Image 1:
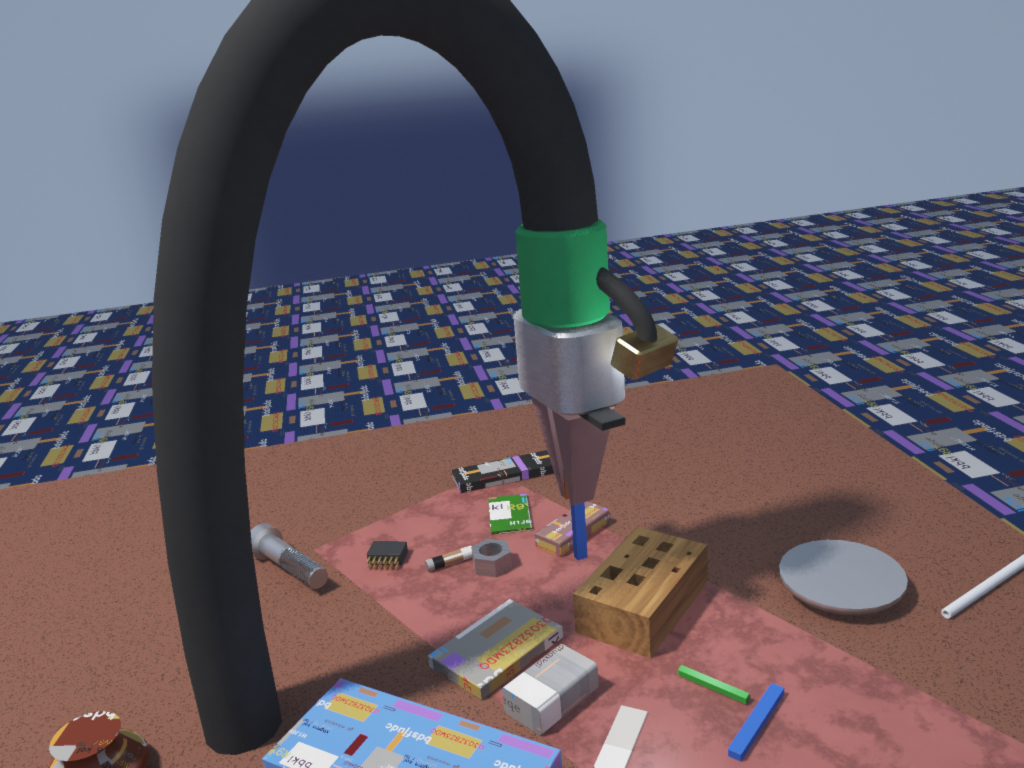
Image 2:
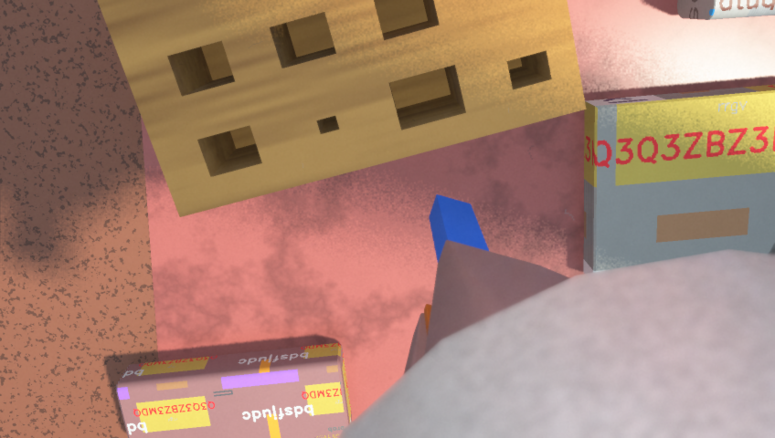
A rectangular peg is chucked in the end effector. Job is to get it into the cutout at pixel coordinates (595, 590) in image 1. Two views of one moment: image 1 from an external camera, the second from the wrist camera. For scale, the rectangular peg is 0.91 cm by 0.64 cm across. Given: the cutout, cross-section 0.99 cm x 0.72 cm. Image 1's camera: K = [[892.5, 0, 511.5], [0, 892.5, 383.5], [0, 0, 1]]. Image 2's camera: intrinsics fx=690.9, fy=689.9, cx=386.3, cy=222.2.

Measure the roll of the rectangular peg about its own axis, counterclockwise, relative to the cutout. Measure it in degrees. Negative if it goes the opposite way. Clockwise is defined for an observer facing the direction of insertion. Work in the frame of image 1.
-31
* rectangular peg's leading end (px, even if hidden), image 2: (449, 209)
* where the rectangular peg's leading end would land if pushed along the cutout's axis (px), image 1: (581, 562)
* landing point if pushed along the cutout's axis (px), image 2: (447, 204)
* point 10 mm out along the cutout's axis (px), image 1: (595, 579)
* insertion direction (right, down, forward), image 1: [0.08, 0.92, 0.37]
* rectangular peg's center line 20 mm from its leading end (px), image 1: (579, 535)
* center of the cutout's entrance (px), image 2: (529, 70)
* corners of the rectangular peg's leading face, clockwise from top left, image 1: (574, 557), (583, 554), (587, 557), (578, 560)
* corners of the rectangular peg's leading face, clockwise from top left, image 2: (437, 195), (468, 204), (461, 223), (431, 215)
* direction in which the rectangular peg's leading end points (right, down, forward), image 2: [0.00, -0.33, 0.95]
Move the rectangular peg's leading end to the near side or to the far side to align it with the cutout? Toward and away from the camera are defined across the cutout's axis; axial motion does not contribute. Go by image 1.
near side
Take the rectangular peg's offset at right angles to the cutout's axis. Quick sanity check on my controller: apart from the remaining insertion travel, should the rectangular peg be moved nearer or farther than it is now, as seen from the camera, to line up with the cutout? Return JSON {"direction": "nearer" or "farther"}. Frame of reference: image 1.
{"direction": "nearer"}
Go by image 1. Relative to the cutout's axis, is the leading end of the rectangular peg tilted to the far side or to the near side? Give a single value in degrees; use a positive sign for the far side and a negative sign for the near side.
-2
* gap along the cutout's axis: 5 mm
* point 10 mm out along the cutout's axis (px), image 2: (538, 74)
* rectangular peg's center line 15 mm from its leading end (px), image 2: (455, 229)
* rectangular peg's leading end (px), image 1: (580, 557)
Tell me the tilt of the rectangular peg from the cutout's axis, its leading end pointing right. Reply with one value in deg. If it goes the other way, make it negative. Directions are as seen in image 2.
1
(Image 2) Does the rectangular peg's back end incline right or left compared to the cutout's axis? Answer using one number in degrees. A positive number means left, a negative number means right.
1
